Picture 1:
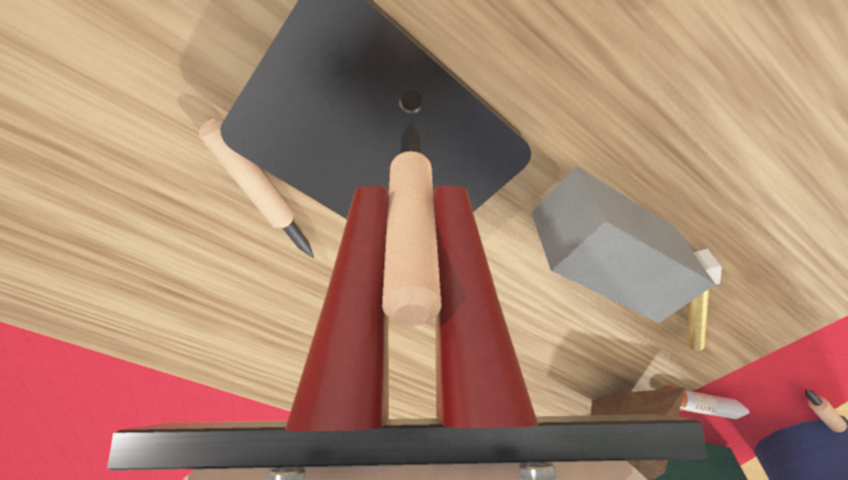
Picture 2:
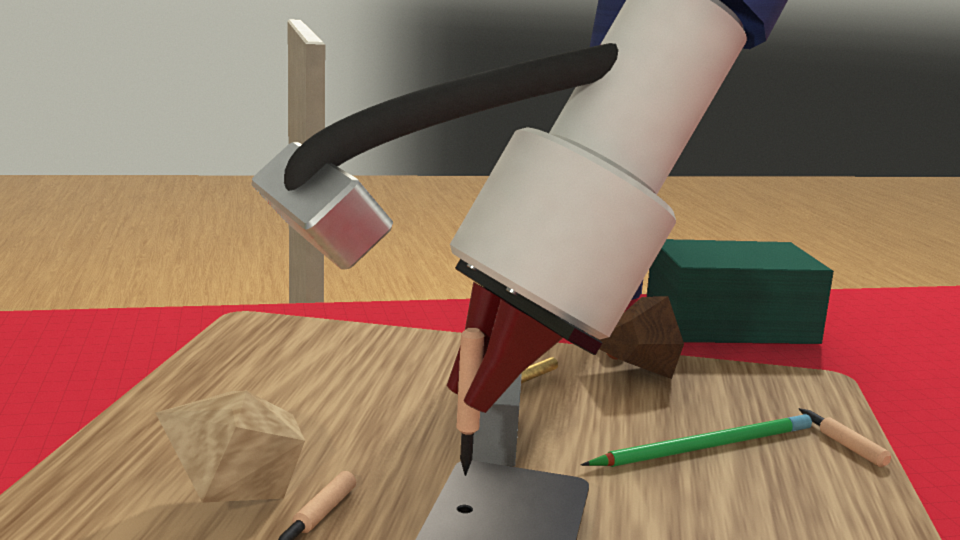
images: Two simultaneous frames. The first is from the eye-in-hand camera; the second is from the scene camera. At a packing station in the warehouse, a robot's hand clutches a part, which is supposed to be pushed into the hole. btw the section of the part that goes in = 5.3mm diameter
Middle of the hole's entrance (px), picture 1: (411, 101)
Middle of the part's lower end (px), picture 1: (410, 125)
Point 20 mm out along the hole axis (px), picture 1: (411, 133)
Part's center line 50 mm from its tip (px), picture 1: (411, 248)
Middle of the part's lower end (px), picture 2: (465, 475)
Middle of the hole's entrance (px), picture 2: (464, 509)
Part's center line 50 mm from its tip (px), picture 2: (471, 366)
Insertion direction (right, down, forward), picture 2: [-0.05, 0.96, 0.29]
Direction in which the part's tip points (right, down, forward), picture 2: [-0.05, 0.96, 0.29]
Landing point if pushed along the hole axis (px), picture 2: (463, 509)
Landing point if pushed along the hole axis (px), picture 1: (410, 99)
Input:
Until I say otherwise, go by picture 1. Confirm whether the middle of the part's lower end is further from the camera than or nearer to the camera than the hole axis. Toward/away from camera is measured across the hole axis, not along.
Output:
Nearer
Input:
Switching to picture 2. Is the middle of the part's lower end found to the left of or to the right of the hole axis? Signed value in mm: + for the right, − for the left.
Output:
-0.5
